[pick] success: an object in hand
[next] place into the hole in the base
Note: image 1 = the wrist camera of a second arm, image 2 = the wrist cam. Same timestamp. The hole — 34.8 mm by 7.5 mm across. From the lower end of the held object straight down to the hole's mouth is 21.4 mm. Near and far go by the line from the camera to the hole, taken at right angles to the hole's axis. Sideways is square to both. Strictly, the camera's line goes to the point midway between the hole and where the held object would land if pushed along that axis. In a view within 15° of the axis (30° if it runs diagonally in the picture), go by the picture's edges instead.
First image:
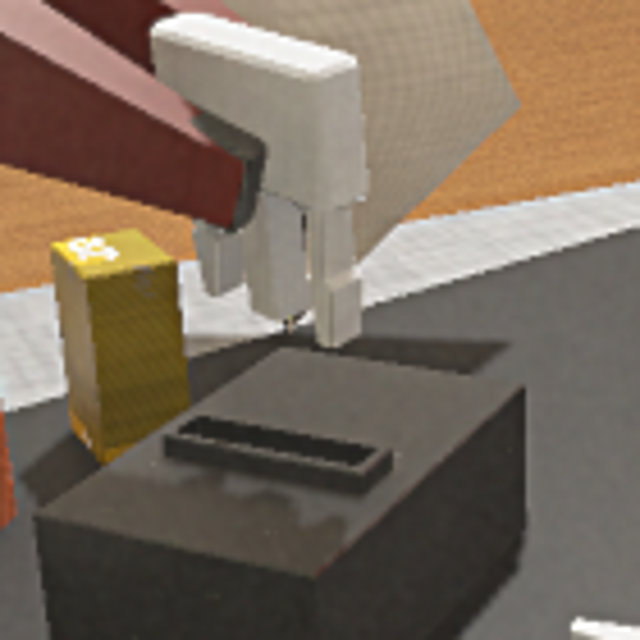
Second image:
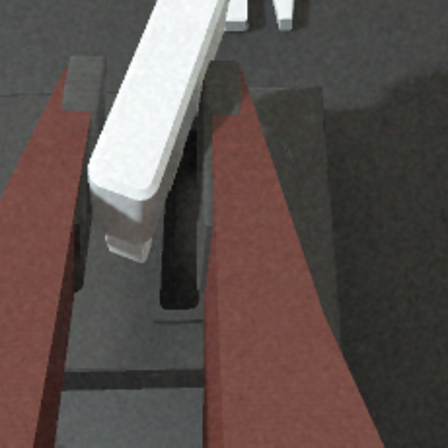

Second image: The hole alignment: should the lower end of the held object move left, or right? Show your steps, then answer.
Bottom at (159, 166), hole at (182, 205)
Gap along the axis ≈ 21.4 mm
Pushed straight in, it lands at (169, 199)
Its miss has a component of 11.0 px left
Scale that way ≈ 5.13 px/mm
Offset = 11.0 / 5.13 = 2.1 mm
Answer: right

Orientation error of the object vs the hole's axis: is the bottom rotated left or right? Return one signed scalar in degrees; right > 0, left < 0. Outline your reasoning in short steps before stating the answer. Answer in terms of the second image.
Bottom at (159, 166)
30 mm back along its center line: (165, 98)
If it were straight, that would be at (139, 105)
The difference has a component of 26.7 px right
At about 6.55 px/mm, that's 26.7 / 6.55 = 4.1 mm
Its back end leans asin(4.1 / 30) = 8° that way, so its bottom points left
Answer: -8

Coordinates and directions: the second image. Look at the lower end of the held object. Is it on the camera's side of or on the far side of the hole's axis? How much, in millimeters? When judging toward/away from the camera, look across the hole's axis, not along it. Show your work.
The second image: bottom at (159, 166), hole at (182, 205)
The first image: bottom at (281, 311), hole at (274, 440)
Let g be the gap along the axis, d the offset away from the second image's camera, and s the offset to the right in the second image
s ≈ -2.1 mm
In the second image it looks 7.6 mm out along the axis: 0.26 g + 0.96 d + 0.02 s = 7.6
In the first image it looks 20.2 mm out along the axis: 0.91 g - 0.09 d - 0.41 s = 20.2
Solving: g = 21.5 mm, d = 2.1 mm
Answer: 2.1 mm to the far side

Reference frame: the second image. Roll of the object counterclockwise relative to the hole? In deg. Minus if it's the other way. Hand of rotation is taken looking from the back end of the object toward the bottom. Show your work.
Across its bottom, its midline runs from (141, 159) to (176, 172)
Matched to the hole, that would run from (140, 165) to (177, 166)
So it's rolled about 18° clockwise
Answer: -18

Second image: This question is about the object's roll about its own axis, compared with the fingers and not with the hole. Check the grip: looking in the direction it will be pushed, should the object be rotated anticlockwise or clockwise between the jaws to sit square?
It should be rotated anticlockwise between the jaws.

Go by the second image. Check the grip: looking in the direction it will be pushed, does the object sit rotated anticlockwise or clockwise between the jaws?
It sits rotated clockwise between the jaws.
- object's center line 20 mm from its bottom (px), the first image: (267, 196)
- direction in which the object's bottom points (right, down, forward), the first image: [0.07, 0.88, 0.48]
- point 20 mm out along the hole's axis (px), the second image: (174, 175)
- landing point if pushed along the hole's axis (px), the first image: (290, 434)

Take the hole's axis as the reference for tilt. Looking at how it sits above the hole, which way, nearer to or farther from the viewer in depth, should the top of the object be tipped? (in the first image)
Away from the viewer
